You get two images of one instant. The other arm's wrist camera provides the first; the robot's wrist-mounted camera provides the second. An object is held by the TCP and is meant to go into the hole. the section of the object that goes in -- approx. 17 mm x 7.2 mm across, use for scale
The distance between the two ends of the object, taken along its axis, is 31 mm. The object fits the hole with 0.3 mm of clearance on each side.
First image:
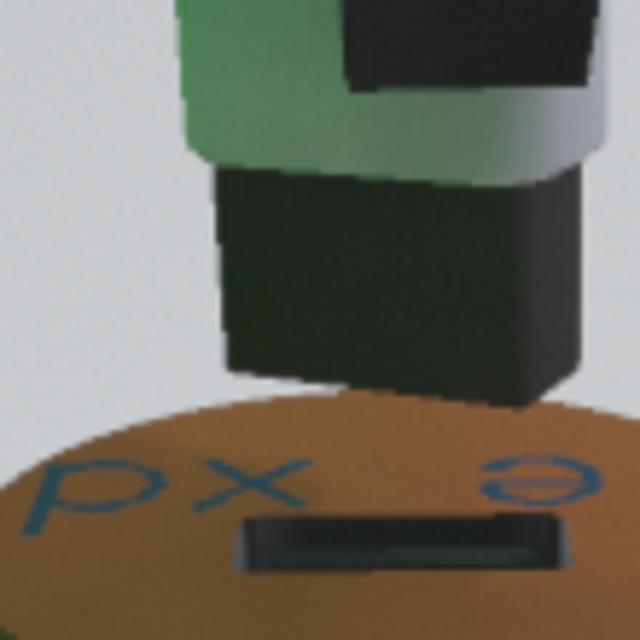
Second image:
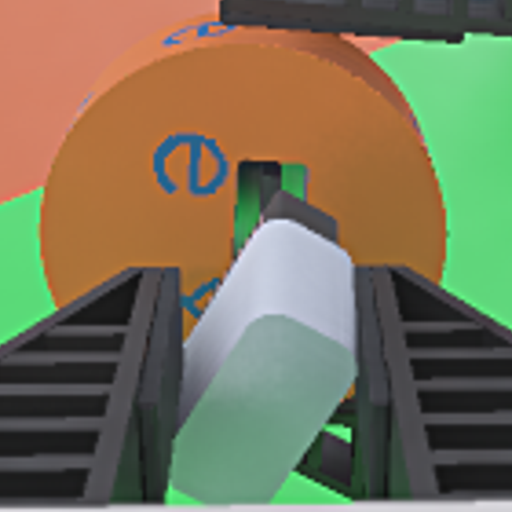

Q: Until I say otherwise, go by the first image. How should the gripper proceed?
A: Roll the object 27° anticlockwise, as seen from its rear end. Then push it straight in.

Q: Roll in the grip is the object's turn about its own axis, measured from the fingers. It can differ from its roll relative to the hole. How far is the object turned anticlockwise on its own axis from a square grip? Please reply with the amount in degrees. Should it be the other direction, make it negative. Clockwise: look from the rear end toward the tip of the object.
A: -31
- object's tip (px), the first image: (401, 372)
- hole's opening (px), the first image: (402, 542)
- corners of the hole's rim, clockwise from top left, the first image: (240, 516), (564, 512), (574, 569), (230, 573)
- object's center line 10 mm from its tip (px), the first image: (394, 172)
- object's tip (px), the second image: (267, 269)
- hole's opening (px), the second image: (268, 238)
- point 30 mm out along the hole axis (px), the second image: (266, 359)
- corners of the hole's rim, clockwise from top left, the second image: (237, 159), (309, 163), (298, 312), (229, 308)
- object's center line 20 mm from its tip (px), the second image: (261, 358)
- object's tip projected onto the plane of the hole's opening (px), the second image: (268, 237)
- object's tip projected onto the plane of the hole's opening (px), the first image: (403, 541)
